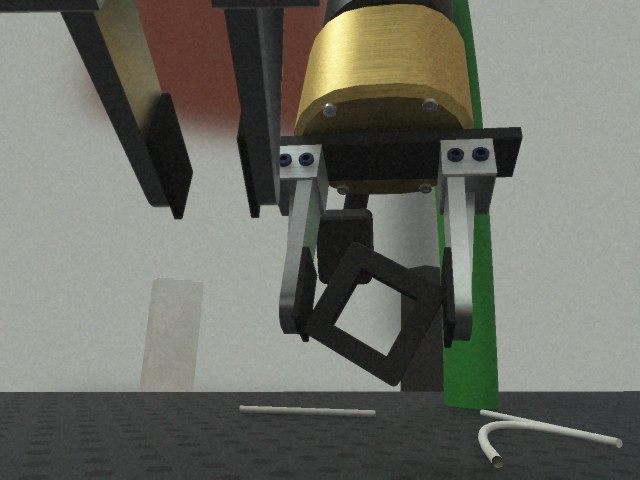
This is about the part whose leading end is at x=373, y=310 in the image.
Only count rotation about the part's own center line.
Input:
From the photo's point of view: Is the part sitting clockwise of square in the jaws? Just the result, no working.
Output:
yes
